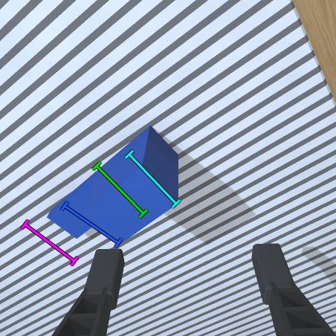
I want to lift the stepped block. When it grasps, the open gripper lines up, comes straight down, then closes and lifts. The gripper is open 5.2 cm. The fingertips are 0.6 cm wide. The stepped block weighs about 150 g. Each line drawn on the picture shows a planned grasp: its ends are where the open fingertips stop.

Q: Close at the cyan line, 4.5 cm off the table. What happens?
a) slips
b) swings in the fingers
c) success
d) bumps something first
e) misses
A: c
